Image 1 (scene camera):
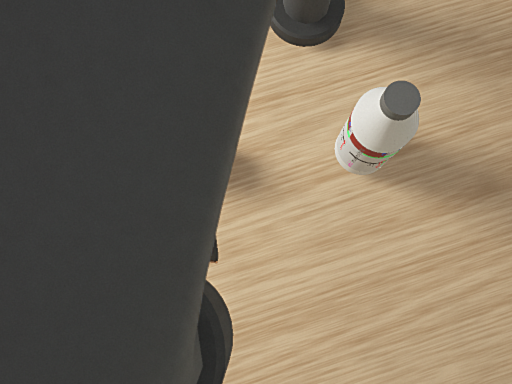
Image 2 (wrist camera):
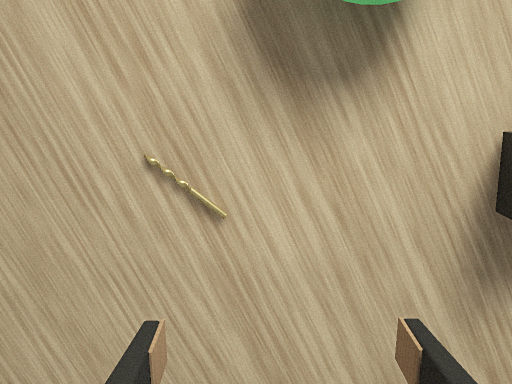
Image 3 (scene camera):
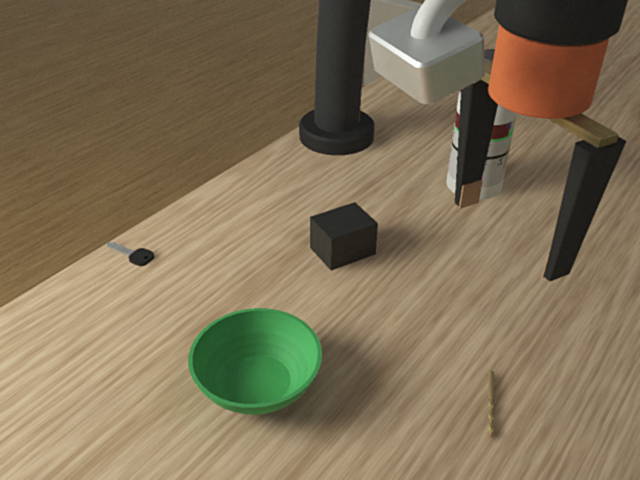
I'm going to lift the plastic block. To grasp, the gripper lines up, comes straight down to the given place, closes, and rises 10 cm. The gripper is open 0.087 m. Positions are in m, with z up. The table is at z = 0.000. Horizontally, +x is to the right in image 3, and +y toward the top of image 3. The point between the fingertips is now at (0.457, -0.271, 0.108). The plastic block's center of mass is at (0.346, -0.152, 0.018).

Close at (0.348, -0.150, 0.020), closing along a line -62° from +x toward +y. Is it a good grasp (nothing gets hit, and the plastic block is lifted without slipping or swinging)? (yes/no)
yes
